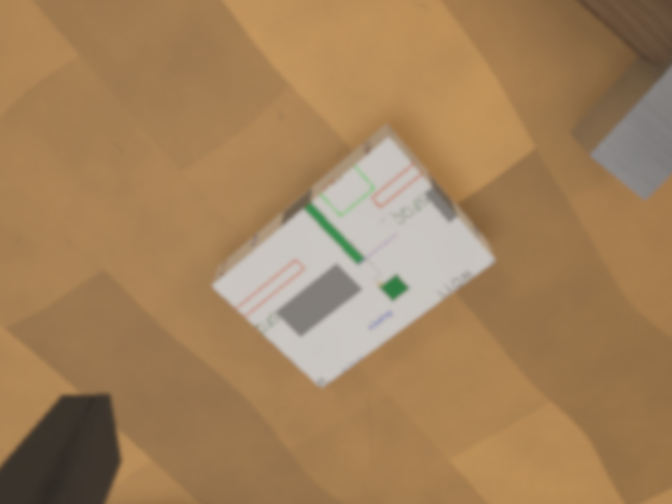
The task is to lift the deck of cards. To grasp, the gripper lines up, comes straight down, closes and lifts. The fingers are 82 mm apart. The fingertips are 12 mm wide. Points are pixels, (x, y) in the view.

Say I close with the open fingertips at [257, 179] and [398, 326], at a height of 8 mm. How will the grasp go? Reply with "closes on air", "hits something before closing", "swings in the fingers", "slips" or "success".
success
